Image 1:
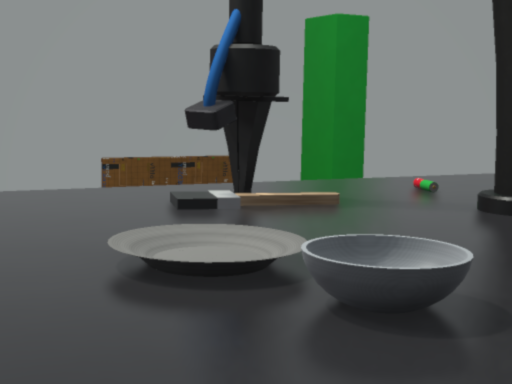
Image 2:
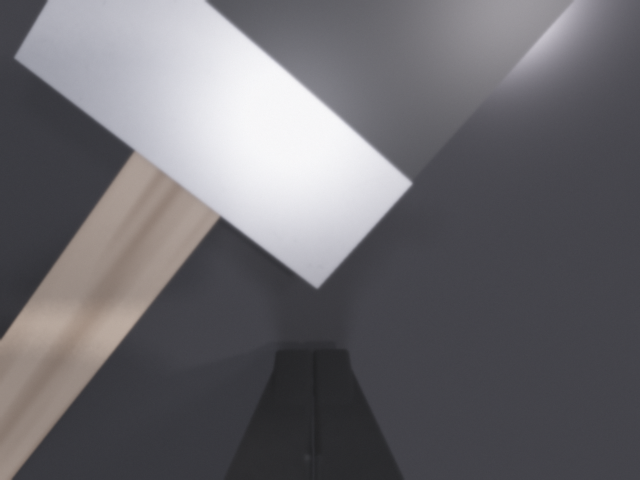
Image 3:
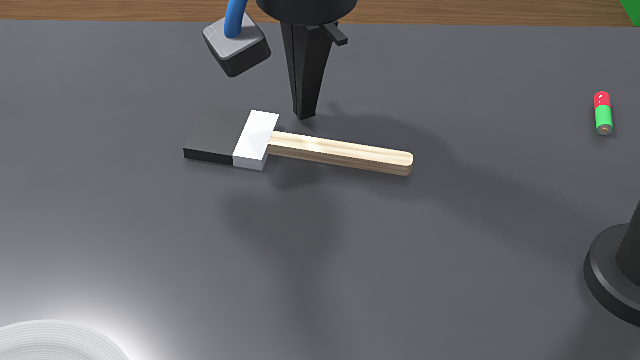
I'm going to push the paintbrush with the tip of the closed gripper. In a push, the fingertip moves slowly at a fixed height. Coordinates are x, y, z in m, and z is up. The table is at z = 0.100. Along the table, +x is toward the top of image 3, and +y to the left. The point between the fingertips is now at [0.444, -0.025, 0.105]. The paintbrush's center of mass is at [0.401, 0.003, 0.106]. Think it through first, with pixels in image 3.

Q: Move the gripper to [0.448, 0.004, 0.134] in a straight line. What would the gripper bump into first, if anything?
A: Path of the gripper's tip: [304, 113] to [272, 85]
Height above the table: 0.005 m to 0.034 m
Nothing is in the way.
Answer: Nothing
